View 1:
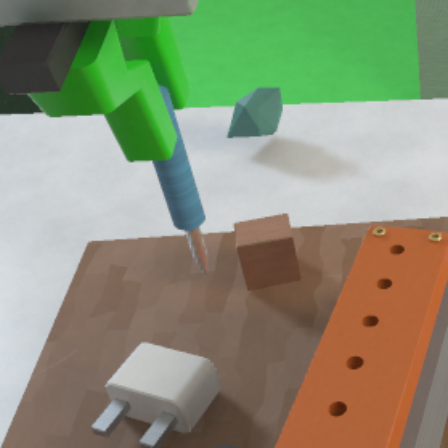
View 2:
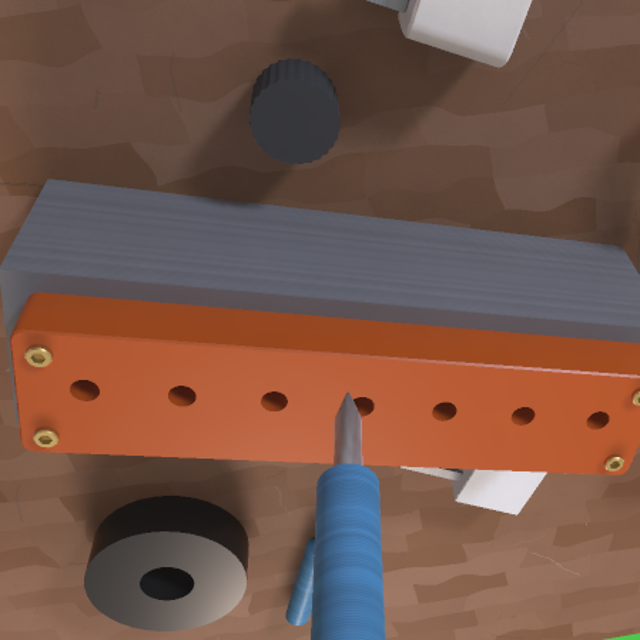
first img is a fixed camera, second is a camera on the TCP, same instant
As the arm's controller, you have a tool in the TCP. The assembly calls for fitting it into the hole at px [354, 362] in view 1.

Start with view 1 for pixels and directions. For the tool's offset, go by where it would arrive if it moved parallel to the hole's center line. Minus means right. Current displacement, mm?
38 mm
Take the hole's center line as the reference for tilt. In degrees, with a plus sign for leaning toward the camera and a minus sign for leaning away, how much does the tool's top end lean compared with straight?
+3°
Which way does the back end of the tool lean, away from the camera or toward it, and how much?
Toward the camera, 3 degrees.
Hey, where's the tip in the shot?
(206, 273)
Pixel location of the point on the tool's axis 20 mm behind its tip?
(189, 220)
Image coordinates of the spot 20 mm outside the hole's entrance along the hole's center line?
(348, 318)
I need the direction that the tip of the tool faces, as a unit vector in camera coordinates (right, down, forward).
[0.05, 0.73, 0.69]
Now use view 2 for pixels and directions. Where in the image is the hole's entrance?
(361, 406)
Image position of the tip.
(348, 393)
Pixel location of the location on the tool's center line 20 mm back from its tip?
(348, 484)
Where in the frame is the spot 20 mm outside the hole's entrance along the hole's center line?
(367, 468)
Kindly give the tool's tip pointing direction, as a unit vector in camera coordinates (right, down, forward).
[-0.12, -0.59, 0.80]
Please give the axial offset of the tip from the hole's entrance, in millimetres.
42
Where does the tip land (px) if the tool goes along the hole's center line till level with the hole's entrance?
(338, 260)
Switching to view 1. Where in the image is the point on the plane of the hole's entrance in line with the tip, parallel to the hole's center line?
(235, 370)
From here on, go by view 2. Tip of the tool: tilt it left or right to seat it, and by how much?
Left by 3°
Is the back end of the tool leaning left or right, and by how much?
Left, 3°
